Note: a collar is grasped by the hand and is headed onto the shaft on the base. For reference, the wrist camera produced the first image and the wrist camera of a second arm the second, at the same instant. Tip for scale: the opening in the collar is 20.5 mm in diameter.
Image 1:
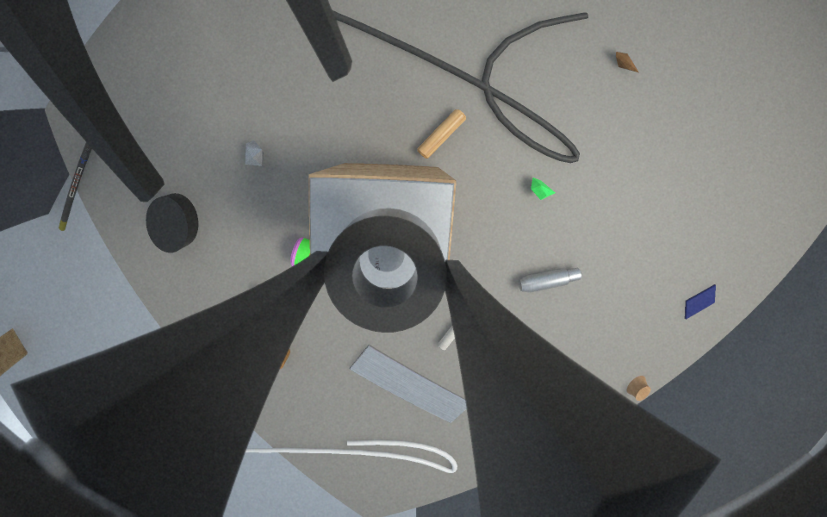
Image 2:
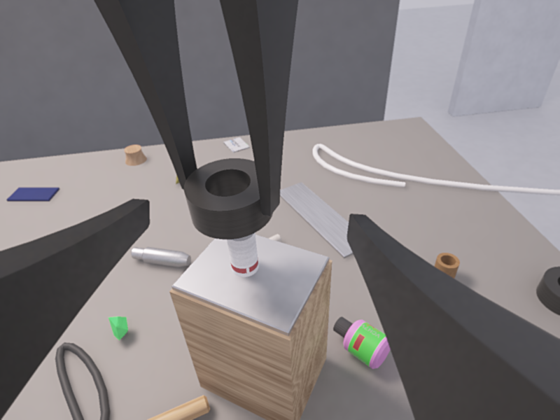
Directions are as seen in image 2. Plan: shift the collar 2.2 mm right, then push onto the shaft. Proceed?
Not yet. Swing the collar's rear end 2 deg farther from the camera, pivoting on its leading end. Then make that move, and slide it straight on.
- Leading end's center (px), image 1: (387, 262)
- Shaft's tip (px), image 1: (386, 254)
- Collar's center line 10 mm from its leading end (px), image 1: (386, 270)
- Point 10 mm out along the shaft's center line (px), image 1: (384, 263)
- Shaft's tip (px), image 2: (240, 231)
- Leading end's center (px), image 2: (232, 210)
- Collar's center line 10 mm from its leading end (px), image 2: (229, 194)
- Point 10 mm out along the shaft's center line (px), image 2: (238, 215)
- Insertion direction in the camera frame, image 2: [0.04, 0.79, 0.62]
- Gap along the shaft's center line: 13.9 mm
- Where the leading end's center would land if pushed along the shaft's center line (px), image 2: (236, 232)
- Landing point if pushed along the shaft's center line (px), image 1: (389, 250)
